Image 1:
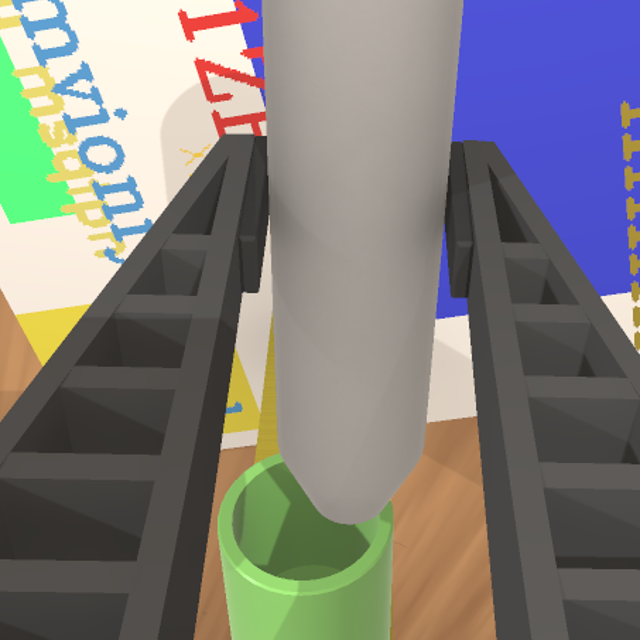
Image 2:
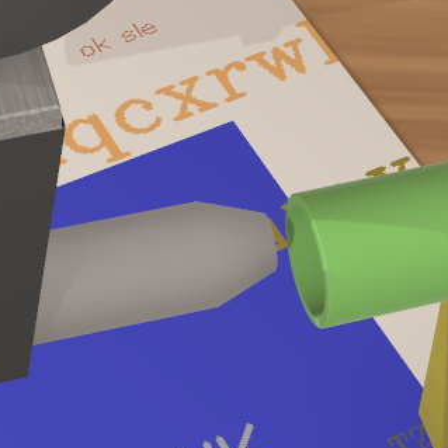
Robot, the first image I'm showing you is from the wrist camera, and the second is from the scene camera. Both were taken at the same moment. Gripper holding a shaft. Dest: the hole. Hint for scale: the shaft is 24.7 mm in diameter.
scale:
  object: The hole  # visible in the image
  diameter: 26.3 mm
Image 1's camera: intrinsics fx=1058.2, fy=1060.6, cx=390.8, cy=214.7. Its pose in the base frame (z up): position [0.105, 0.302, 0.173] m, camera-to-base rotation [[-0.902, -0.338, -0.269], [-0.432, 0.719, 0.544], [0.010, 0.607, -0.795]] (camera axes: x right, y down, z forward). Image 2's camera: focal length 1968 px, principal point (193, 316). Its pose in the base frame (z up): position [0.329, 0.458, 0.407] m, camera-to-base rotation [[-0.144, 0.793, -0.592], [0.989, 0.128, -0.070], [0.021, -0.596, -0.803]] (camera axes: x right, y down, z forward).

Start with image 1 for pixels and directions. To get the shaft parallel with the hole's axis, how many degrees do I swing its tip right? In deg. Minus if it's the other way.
1
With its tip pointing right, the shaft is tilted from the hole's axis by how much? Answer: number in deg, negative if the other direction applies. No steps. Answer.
-1
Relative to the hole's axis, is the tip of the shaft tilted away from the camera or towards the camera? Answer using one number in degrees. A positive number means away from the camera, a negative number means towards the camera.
0
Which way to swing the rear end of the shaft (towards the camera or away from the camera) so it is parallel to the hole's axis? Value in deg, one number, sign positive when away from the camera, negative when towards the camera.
0
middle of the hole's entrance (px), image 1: (305, 515)
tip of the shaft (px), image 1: (349, 492)
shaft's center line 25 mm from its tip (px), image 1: (352, 392)
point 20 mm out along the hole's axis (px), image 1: (302, 441)
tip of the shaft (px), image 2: (268, 241)
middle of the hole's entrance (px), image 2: (306, 261)
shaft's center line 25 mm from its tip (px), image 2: (163, 263)
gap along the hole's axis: 6.4 mm
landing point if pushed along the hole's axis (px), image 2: (295, 236)
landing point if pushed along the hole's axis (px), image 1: (350, 514)
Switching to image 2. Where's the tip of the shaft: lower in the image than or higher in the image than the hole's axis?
higher
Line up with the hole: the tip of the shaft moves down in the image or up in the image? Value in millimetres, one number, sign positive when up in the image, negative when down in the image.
-6.2
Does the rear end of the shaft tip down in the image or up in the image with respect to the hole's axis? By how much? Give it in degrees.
1° up
